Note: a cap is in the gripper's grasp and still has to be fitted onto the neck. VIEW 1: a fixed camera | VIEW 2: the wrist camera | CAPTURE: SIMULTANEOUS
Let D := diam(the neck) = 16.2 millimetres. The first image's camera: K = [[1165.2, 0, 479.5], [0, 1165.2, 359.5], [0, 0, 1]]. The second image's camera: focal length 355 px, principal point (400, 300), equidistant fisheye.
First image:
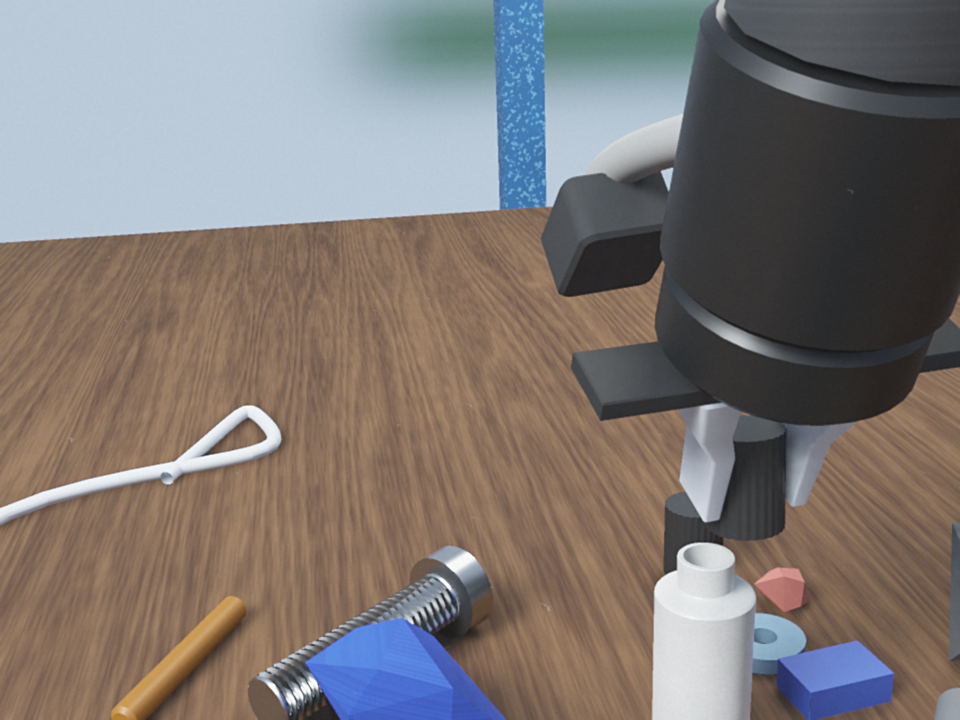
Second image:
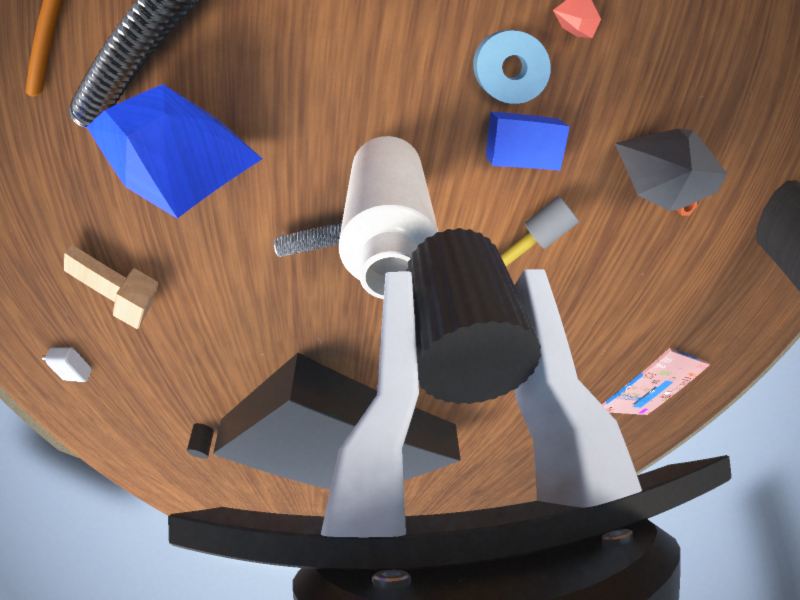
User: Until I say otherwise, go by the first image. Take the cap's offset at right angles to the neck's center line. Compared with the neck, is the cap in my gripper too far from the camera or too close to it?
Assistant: It's too far from the camera.
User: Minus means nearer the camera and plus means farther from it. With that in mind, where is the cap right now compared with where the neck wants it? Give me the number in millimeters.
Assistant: +12.3 mm
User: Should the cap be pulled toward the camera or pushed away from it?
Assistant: pulled
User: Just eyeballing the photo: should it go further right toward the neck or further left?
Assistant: It should go further left.
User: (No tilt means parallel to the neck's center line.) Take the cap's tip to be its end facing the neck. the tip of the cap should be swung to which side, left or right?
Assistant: left
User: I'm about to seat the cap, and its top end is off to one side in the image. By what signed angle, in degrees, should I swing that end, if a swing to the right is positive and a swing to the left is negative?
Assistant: 2°
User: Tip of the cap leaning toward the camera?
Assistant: Yes
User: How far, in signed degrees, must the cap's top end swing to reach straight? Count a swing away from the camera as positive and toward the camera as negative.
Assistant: -3°
